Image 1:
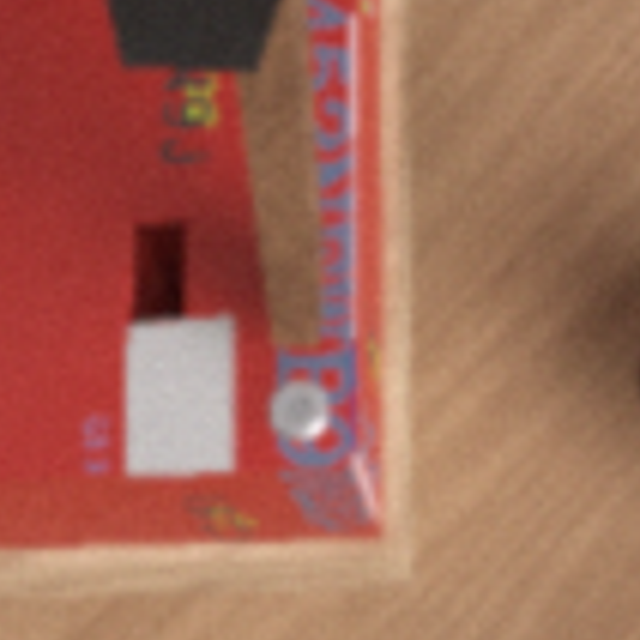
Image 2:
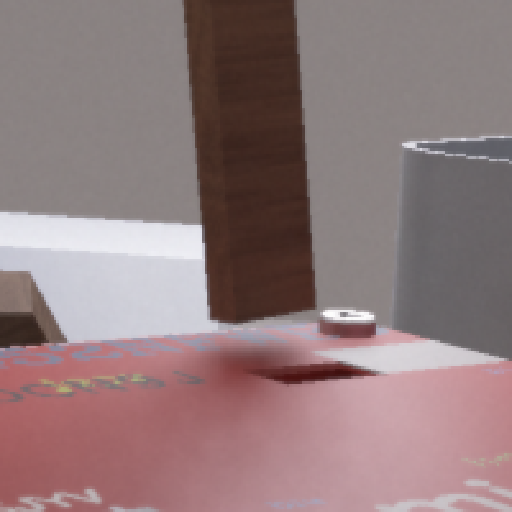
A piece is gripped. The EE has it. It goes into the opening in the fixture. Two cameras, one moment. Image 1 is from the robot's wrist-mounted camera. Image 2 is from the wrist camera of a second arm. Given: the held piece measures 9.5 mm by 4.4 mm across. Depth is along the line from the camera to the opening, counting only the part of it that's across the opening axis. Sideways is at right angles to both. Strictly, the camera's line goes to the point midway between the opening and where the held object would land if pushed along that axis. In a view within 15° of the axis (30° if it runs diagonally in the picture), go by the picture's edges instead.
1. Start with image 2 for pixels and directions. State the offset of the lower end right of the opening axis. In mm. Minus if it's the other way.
-5.1

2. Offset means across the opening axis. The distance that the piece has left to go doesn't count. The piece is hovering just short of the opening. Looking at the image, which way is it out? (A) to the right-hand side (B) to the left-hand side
B

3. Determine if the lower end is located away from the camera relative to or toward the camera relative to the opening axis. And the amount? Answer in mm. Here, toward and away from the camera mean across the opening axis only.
Away, 14.8 mm

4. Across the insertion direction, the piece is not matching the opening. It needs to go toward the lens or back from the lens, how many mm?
Toward the lens, 14.8 mm.

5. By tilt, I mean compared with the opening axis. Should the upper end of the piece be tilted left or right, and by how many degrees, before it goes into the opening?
Right, 7.4 degrees
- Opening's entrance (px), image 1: (156, 269)
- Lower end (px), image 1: (299, 303)
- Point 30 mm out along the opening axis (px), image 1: (83, 142)
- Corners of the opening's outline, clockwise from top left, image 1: (131, 222), (183, 218), (181, 317), (129, 320)
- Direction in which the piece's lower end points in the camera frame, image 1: [0.18, 0.26, 0.95]
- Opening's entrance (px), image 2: (315, 372)
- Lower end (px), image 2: (263, 314)
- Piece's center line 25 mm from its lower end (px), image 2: (243, 49)
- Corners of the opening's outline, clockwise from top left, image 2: (250, 371), (341, 362), (380, 373), (288, 383)
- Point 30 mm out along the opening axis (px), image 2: (336, 29)
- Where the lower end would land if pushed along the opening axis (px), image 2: (262, 339)
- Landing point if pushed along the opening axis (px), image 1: (302, 311)

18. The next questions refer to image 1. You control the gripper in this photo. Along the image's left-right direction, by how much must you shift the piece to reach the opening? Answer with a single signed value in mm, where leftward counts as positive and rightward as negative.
+11.2 mm

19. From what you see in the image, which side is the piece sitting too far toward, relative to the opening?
The right
